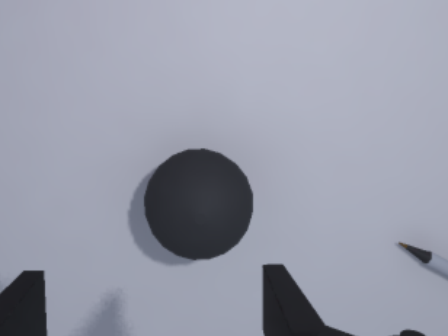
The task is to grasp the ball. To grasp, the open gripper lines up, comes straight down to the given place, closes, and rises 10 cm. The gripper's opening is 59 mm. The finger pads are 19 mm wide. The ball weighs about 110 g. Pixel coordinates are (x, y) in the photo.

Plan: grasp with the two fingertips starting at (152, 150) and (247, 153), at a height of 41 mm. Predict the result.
It slips out as the fingers close.
